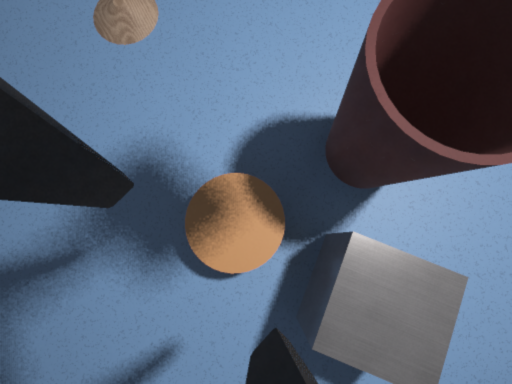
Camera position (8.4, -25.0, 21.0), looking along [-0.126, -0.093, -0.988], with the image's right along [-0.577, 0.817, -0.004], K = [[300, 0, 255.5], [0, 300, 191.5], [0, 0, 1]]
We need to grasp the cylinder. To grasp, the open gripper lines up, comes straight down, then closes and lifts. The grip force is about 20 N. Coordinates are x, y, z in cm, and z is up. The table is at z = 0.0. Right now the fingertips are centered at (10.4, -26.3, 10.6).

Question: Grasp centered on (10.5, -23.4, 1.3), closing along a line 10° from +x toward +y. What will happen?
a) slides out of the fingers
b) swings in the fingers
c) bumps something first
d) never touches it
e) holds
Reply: c
